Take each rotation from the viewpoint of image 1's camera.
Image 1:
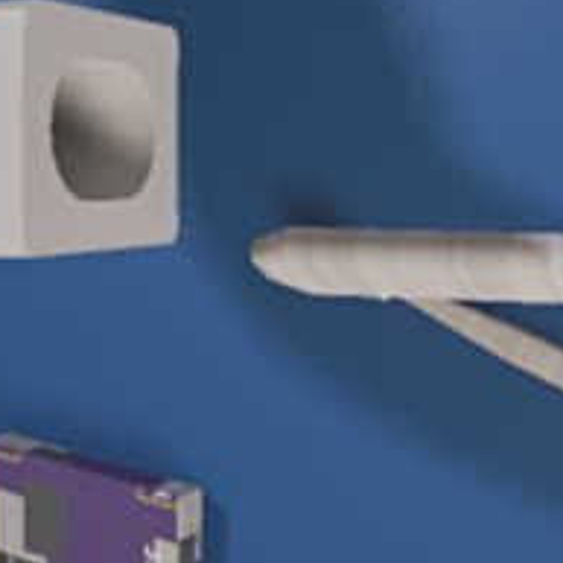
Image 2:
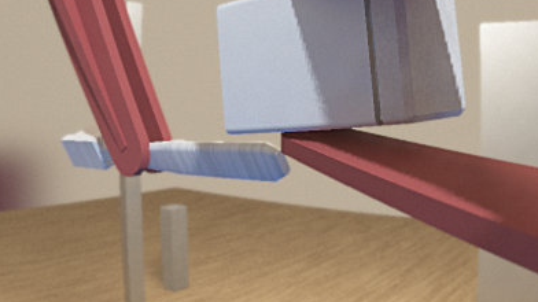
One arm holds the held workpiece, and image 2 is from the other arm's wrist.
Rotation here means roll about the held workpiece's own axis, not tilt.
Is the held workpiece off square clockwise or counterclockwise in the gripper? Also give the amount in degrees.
Clockwise, 24.9 degrees

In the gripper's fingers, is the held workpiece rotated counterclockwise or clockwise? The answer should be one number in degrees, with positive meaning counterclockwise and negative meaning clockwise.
-24.9
